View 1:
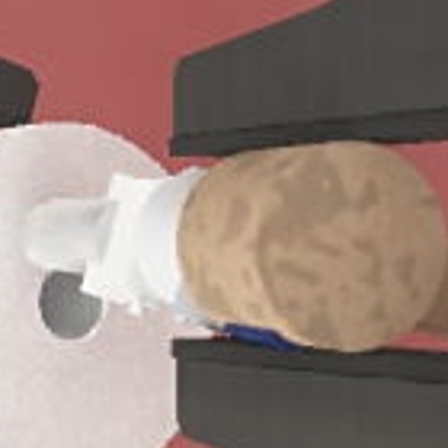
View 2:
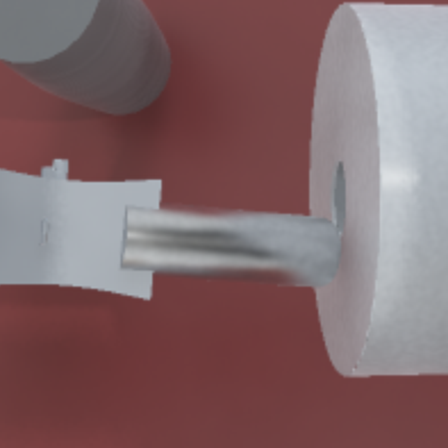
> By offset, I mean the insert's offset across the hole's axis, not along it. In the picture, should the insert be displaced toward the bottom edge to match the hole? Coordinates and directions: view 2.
No
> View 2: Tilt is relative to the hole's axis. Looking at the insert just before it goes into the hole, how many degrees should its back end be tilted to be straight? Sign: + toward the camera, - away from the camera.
-14°
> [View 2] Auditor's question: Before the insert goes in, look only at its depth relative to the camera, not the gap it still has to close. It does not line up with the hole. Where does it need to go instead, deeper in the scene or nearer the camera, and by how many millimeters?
Deeper in the scene, 6 mm
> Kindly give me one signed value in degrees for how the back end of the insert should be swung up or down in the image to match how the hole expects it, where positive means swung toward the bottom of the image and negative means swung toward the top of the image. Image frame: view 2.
+5°
